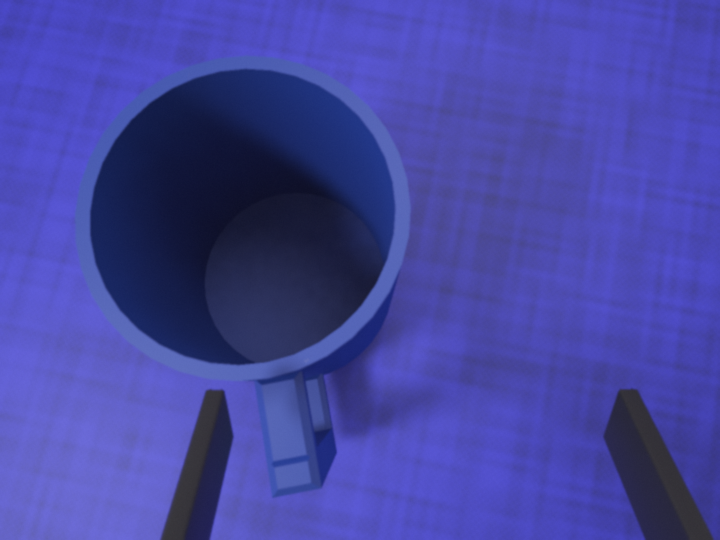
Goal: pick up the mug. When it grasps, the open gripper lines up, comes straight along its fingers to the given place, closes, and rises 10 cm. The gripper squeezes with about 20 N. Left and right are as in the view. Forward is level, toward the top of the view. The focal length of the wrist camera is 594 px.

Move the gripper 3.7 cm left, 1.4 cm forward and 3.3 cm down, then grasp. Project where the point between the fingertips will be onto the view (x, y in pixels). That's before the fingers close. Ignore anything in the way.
(266, 348)

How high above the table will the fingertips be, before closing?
8.1 cm

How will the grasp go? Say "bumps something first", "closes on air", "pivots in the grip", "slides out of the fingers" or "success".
success

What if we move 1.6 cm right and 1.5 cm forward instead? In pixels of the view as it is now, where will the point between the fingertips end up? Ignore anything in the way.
(493, 336)

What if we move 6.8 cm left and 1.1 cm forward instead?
(90, 356)
